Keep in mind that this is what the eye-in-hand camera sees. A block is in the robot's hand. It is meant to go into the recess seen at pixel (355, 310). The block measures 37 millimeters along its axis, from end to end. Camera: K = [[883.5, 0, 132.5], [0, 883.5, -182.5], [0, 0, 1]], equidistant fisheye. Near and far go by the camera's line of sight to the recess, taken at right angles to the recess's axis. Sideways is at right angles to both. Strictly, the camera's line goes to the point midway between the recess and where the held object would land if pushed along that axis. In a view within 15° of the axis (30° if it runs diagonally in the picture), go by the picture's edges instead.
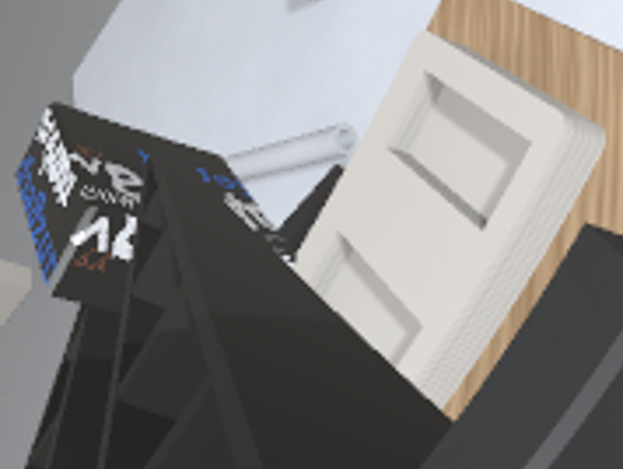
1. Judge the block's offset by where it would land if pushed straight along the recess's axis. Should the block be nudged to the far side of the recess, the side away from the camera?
Yes
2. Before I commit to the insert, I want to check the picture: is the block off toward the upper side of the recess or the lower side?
It's off toward the upper side in the picture.
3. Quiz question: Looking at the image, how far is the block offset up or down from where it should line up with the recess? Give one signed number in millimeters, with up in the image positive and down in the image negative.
+9 mm
